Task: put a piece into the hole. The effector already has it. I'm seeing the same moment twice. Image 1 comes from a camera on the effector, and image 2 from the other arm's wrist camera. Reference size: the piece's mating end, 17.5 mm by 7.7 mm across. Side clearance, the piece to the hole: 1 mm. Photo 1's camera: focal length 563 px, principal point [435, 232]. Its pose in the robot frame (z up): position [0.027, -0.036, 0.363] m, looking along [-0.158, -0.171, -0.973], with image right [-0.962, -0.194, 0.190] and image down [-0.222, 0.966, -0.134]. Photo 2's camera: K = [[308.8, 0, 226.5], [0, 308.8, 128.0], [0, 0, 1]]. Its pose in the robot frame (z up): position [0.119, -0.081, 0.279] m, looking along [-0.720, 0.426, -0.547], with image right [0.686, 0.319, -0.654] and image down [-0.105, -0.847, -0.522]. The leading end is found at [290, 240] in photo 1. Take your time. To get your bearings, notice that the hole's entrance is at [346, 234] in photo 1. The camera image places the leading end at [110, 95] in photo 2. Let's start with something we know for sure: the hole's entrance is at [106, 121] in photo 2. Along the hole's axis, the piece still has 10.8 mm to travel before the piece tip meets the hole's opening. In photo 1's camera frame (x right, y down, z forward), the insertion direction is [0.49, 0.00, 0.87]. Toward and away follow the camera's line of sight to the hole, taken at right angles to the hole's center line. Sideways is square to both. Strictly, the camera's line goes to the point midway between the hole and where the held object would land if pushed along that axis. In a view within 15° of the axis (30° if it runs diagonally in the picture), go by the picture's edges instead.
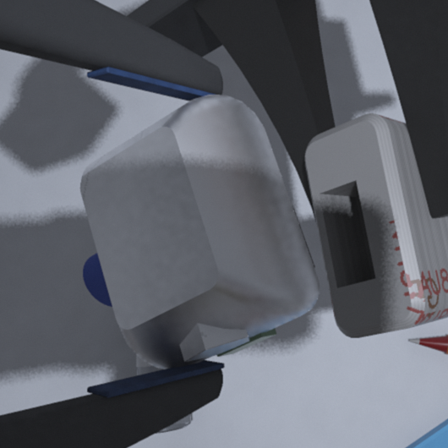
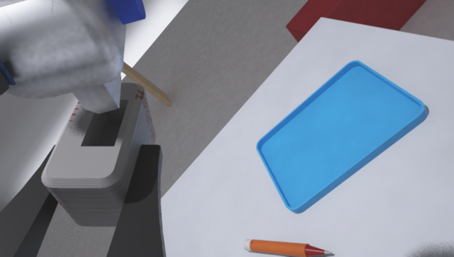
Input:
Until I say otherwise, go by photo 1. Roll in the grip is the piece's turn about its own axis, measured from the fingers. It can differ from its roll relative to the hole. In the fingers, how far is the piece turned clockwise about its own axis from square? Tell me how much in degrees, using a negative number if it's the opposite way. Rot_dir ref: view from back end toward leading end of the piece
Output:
-24
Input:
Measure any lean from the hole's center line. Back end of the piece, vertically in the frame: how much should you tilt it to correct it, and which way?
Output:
3°, down
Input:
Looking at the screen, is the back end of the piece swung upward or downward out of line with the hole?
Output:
upward
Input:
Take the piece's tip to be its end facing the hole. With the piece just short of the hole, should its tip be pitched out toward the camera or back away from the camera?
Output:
Out toward the camera
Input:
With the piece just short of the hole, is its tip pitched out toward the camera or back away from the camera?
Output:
Back away from the camera
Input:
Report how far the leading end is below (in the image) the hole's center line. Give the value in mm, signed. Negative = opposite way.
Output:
0.9
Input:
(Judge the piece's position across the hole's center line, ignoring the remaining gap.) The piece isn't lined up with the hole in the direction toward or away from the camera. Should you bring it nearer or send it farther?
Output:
Nearer
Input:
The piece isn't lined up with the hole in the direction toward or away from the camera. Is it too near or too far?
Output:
Too far
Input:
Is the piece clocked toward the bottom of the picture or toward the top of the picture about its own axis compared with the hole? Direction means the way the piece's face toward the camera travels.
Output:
up
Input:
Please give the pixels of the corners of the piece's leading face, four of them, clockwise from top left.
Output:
[267, 214], [291, 201], [315, 266], [289, 279]
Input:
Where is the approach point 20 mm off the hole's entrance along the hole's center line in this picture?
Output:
[270, 235]
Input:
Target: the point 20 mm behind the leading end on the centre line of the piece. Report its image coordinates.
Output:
[214, 233]
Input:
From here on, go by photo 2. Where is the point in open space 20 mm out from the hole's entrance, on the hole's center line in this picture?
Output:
[83, 68]
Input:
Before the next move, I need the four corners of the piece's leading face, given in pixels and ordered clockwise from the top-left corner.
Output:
[102, 83], [121, 78], [119, 108], [98, 113]
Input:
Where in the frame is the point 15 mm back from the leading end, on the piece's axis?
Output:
[81, 50]
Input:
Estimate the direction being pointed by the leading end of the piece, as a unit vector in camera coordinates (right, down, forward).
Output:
[0.19, 0.64, 0.74]
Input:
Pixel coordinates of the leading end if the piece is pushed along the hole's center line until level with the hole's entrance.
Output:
[120, 121]
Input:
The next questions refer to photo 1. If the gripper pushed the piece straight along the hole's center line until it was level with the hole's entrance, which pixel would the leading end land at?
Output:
[329, 239]
